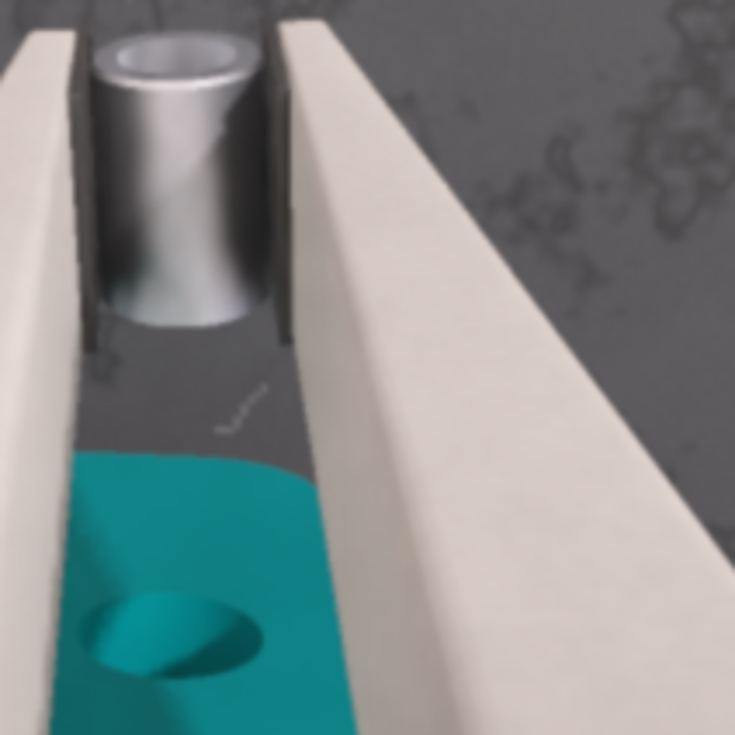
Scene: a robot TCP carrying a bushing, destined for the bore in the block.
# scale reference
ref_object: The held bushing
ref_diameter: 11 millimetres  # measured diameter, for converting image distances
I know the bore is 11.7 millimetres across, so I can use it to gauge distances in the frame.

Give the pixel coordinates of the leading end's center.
[185, 288]
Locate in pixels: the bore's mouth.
[169, 633]
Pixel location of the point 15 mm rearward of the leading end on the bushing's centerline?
[177, 67]
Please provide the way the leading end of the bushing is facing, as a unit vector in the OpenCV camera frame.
[0.05, 0.94, 0.35]
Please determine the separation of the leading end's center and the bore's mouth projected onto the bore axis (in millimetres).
20.0 mm
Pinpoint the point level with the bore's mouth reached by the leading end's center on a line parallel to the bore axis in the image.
[175, 578]
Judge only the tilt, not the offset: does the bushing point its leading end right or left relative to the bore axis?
Right
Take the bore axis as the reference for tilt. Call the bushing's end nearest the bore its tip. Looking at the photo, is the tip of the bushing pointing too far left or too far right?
It's pointing too far right.
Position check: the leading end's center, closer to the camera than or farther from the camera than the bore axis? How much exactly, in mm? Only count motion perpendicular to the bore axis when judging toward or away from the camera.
Farther, 8.2 mm
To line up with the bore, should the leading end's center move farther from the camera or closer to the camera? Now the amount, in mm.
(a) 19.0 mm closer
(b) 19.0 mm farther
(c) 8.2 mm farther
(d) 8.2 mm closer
d
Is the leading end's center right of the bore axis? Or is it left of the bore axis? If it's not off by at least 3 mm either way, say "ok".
ok
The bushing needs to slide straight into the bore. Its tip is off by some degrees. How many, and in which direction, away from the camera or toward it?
10 degrees, away from the camera.
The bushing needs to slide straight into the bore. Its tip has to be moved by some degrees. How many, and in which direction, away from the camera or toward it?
10 degrees, toward the camera.
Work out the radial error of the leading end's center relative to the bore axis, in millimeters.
8.2 mm
